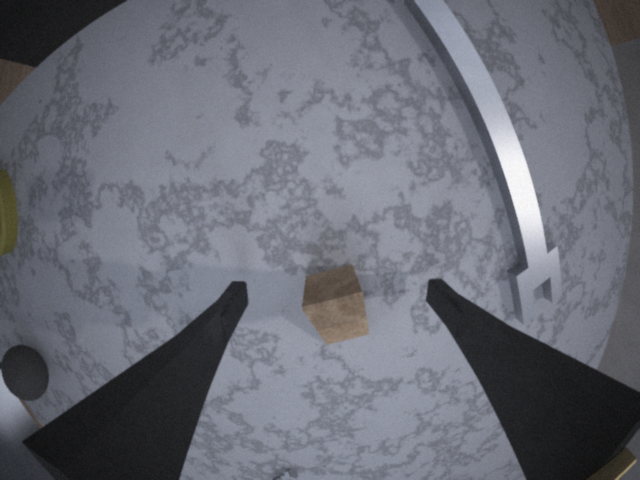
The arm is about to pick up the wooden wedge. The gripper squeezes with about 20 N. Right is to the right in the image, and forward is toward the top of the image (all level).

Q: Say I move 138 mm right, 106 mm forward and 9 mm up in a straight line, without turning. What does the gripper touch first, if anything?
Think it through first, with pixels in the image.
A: Path of the gripper's tip: (339, 293) to (563, 120)
Height above the table: 16 mm to 25 mm
Nothing is in the way.
Answer: Nothing
